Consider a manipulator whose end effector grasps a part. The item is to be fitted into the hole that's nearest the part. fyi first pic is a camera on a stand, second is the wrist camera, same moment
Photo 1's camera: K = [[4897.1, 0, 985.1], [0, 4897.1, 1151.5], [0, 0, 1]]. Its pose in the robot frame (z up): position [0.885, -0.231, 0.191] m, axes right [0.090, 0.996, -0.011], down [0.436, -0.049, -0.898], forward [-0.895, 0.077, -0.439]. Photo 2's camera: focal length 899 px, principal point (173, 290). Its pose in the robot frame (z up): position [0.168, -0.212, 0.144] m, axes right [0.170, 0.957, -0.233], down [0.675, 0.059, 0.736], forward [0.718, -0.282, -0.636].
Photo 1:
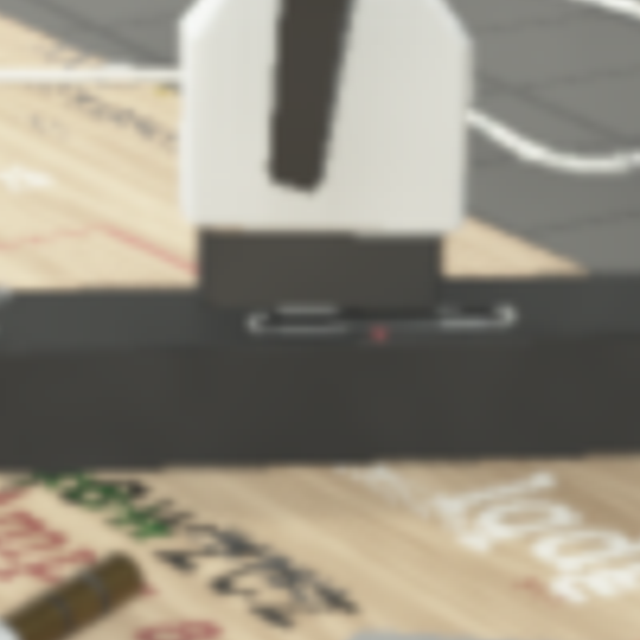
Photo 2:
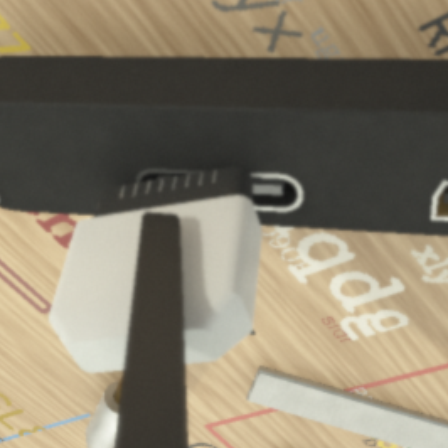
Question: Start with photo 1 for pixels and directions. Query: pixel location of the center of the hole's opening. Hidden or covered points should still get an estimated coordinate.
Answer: (381, 319)

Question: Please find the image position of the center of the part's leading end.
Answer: (318, 301)

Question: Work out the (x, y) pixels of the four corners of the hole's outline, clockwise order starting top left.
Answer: (258, 314), (507, 307), (505, 324), (254, 331)

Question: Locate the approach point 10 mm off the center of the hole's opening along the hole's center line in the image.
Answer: (376, 241)

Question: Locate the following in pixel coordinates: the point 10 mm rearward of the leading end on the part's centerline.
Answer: (321, 223)

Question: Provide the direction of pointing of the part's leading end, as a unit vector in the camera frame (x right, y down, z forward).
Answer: [-0.09, 0.90, 0.43]

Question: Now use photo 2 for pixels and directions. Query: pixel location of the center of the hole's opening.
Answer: (217, 190)

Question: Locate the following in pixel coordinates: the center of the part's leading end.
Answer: (175, 190)

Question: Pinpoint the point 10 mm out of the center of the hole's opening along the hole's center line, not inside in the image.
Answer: (206, 225)

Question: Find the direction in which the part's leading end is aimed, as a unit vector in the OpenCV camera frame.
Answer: [0.13, -0.74, 0.66]

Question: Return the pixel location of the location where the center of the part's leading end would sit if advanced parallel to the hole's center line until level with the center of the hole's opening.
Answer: (177, 183)

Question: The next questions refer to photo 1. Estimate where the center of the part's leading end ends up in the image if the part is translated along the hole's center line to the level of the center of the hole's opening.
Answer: (320, 318)

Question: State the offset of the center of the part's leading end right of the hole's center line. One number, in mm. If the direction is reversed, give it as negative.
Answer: -7.7

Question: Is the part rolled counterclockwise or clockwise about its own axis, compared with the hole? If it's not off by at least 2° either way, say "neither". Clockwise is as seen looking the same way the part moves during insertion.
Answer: counterclockwise

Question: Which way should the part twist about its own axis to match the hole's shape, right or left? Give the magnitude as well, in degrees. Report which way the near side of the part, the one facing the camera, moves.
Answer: 10° left

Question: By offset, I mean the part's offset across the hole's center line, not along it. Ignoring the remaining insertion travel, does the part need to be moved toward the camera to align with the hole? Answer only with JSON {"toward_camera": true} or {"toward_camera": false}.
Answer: {"toward_camera": true}

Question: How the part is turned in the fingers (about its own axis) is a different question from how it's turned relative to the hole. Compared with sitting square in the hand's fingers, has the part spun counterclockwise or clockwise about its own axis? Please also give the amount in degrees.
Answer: 24° counterclockwise

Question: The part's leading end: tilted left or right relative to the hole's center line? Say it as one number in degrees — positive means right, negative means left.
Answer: -6

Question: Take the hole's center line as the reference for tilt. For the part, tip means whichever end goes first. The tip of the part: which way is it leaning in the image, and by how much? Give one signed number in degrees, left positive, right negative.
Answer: 6°

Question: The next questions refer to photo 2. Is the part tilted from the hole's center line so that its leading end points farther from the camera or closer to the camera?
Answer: farther

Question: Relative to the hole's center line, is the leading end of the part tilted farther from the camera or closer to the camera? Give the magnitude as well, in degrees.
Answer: 2° farther
